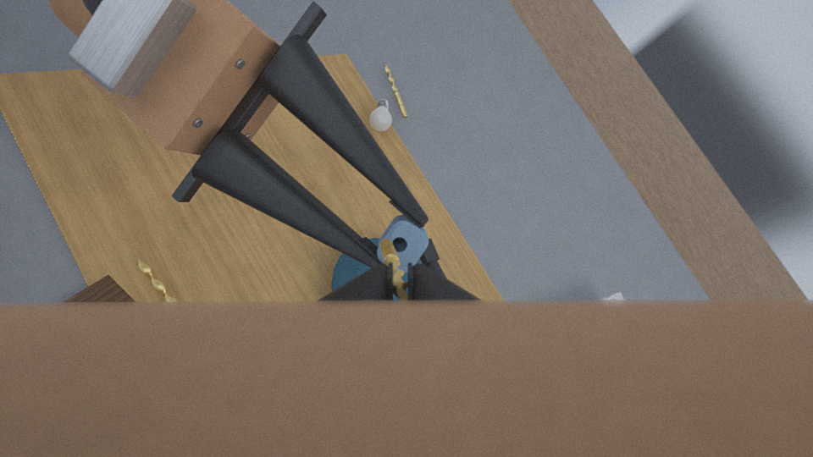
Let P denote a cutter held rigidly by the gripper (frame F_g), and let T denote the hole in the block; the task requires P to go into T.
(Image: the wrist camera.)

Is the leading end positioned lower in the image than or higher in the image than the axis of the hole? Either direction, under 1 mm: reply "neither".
neither

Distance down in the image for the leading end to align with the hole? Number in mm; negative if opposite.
1

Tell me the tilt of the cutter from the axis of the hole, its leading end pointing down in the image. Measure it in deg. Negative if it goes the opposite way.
1

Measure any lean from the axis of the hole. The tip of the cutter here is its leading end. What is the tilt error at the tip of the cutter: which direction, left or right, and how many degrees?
Left, 5°

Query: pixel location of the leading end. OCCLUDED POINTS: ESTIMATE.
[386, 244]

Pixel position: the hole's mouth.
[399, 244]

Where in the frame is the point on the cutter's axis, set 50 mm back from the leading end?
[395, 272]

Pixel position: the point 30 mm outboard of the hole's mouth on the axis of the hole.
[400, 261]

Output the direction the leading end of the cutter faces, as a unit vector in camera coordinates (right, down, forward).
[-0.11, -0.16, 0.98]

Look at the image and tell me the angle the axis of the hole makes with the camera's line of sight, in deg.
13 deg

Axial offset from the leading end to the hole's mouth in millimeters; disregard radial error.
Unclear from nearly end-on: about 0 to 13 mm. A look from the side would settle it.

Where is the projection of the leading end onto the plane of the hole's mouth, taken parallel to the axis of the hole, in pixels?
[386, 243]

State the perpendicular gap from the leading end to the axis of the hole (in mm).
6 mm

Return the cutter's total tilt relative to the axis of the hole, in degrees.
5 deg
